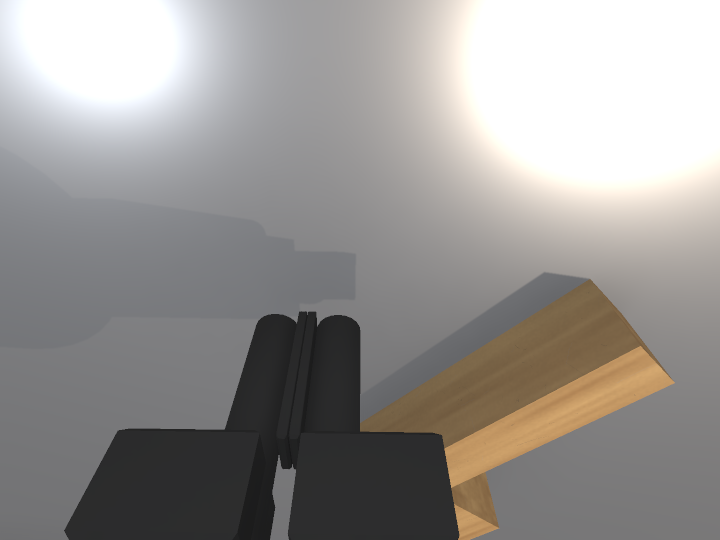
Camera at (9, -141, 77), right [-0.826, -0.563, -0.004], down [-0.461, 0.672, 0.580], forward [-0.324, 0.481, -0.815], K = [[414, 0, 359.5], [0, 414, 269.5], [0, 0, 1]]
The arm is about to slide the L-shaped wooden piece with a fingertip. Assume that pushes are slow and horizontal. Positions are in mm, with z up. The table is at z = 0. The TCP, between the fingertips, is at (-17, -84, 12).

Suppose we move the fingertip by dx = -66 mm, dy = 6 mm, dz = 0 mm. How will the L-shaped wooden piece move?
It slides, and turns clockwise by about 40° (seen from above).

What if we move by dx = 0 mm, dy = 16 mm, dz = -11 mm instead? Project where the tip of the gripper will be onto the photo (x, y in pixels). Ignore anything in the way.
(281, 335)

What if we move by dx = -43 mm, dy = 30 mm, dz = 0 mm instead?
(385, 454)
